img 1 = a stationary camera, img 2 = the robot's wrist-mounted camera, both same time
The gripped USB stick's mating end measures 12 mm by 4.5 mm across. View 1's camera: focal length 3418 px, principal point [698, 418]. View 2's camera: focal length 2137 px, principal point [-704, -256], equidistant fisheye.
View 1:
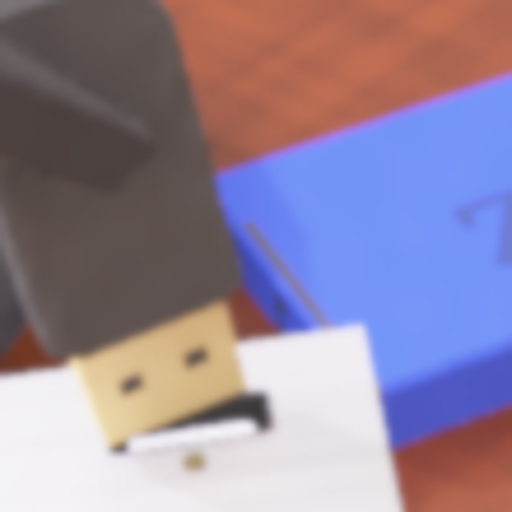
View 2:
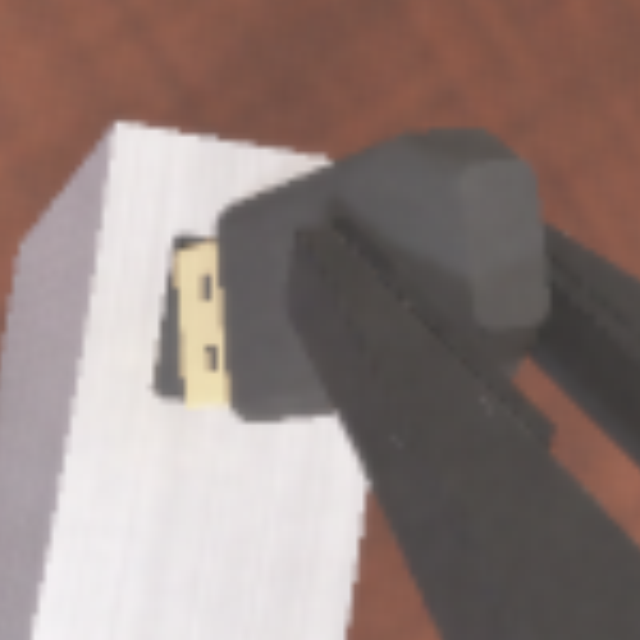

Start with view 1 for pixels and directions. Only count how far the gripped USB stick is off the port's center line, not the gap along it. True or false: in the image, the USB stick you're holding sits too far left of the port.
True
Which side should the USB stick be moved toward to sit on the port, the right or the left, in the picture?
right
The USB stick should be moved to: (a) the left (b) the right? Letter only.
b
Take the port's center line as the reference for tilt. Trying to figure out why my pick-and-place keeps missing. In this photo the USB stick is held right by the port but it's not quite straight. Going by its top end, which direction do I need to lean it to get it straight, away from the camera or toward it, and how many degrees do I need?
Away from the camera, 8°
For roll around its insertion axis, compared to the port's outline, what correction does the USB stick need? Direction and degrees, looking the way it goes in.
Clockwise 15°
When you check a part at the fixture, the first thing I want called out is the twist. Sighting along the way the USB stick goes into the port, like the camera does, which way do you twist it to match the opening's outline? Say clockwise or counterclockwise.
clockwise
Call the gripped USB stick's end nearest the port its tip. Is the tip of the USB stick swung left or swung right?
It's swung right.
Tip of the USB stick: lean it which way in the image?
Left
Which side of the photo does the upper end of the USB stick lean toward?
The left.
